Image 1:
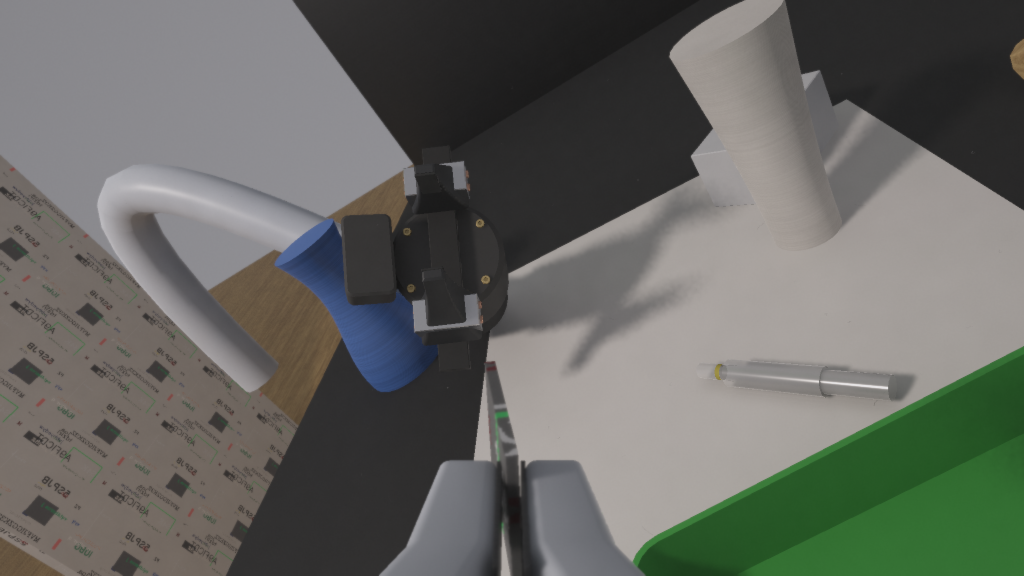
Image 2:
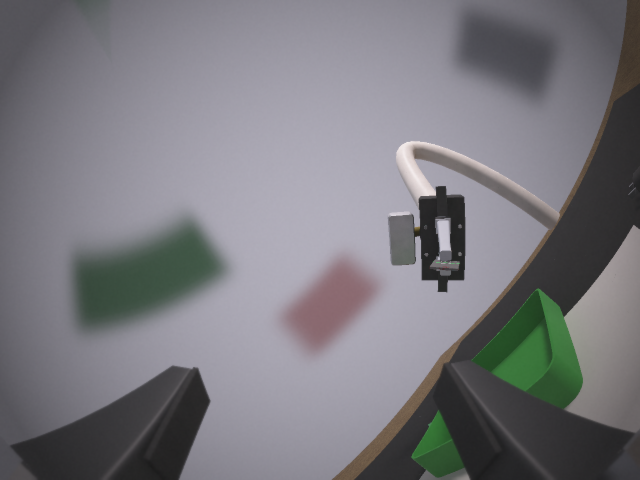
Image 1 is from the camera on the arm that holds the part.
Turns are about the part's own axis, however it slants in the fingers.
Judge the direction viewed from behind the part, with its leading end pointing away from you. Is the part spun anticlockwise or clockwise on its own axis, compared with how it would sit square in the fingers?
Anticlockwise
